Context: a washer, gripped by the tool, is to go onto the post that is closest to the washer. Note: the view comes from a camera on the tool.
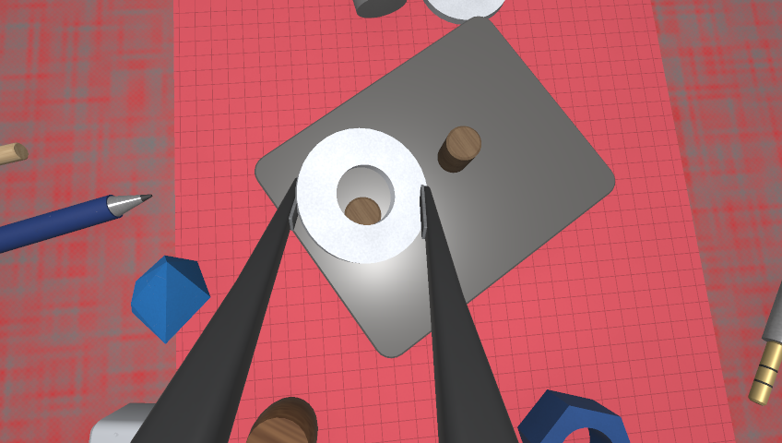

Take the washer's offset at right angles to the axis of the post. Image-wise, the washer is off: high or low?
High

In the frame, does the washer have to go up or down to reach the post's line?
It has to go down in the frame.

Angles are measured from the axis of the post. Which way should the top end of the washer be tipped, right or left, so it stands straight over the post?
It should be tipped left.

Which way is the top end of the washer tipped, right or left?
It's tipped right.

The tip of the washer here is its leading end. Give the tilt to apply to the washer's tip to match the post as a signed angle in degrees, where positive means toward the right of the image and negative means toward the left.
+18°
